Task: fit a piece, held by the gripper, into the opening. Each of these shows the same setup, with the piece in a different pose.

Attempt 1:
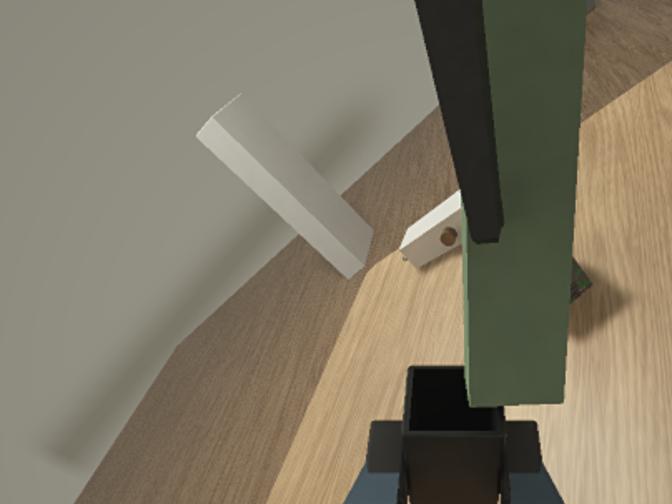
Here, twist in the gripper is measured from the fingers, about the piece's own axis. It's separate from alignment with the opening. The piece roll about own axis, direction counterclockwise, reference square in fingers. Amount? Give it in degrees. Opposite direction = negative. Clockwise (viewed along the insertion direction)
13
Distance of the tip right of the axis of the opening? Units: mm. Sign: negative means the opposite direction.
12.7
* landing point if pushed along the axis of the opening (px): (508, 406)

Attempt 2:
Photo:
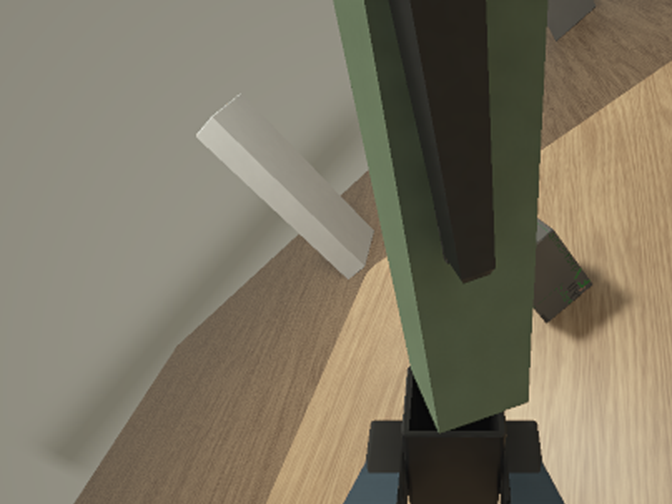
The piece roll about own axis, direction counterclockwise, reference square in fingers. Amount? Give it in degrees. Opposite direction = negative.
0
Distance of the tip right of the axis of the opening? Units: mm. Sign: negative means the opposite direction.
2.9
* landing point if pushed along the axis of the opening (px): (466, 415)

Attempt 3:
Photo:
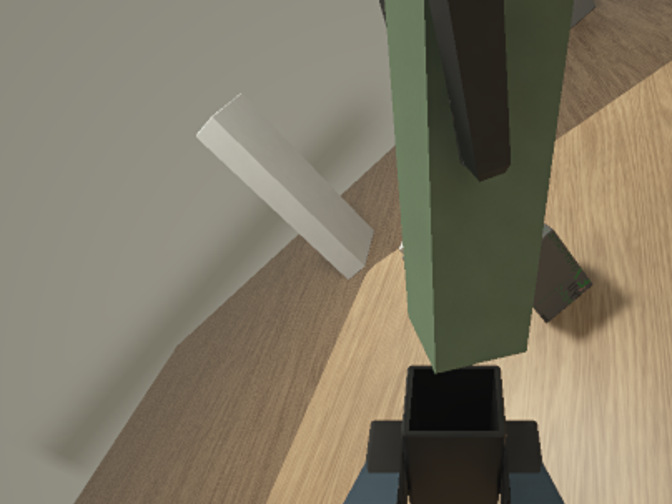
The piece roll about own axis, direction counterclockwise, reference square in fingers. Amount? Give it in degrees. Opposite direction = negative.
0
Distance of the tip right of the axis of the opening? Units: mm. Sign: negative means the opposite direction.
2.3
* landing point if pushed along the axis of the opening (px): (463, 394)

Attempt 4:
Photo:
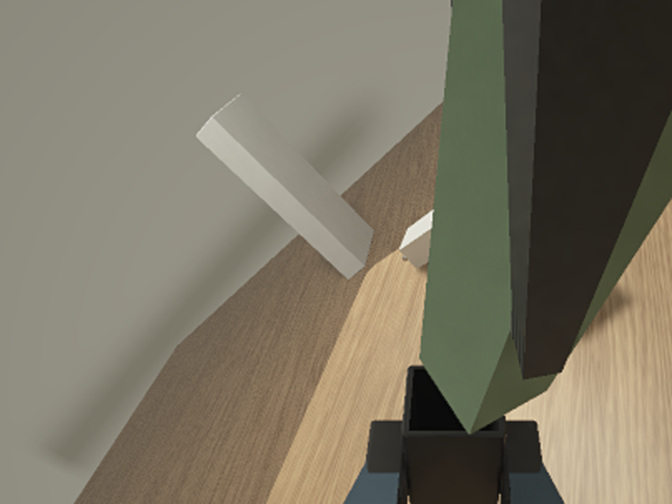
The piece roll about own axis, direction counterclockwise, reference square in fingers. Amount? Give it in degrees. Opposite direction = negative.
23
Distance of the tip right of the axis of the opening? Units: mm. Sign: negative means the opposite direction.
6.2
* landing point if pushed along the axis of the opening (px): (480, 416)

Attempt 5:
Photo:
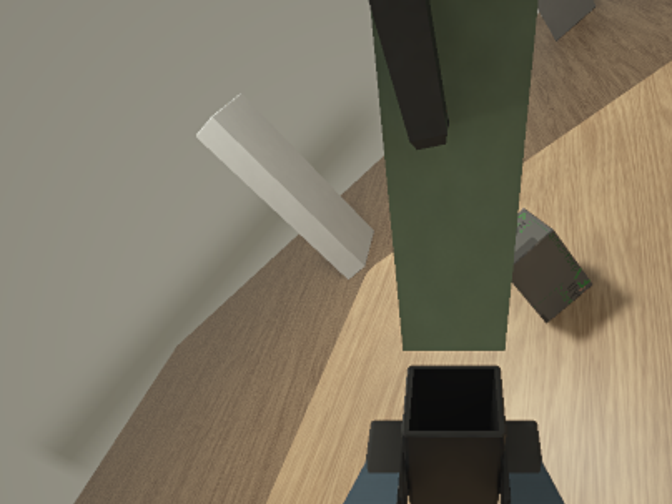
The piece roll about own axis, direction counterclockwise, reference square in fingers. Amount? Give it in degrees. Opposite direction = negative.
0
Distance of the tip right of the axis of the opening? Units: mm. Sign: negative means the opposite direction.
0.0
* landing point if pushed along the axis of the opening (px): (454, 397)

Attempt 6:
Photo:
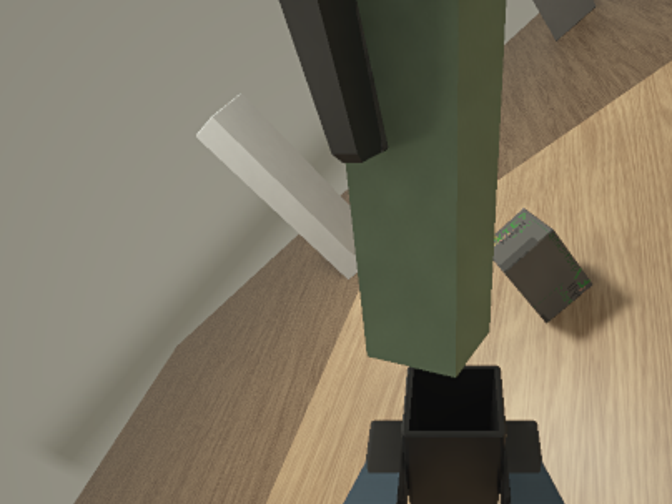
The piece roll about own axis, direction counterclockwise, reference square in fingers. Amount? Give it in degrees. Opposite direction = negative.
5
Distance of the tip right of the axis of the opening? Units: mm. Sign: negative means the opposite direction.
-4.9
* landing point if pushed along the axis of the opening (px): (433, 399)

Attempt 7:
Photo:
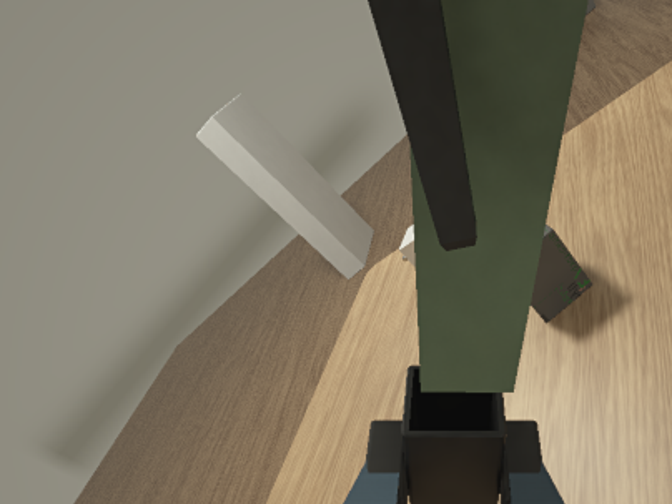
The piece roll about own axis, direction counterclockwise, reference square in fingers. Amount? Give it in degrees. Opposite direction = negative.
0
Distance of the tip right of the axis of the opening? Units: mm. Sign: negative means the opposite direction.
2.7
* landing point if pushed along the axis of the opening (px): (465, 393)

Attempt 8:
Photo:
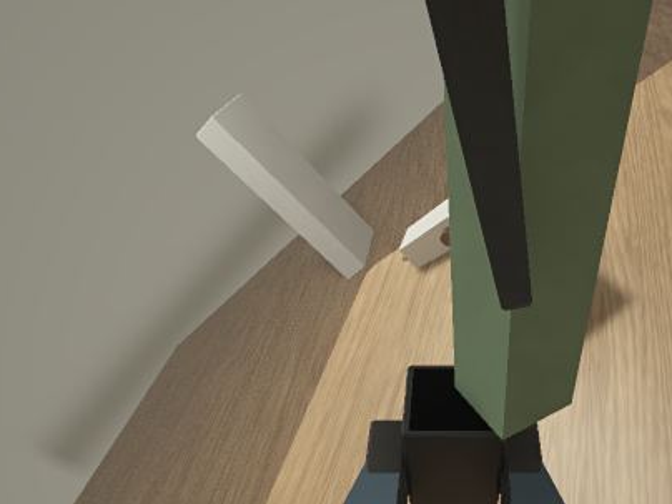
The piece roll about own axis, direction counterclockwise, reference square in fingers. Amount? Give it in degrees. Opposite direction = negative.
32
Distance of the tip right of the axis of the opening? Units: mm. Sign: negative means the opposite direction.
13.4
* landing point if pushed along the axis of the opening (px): (512, 396)
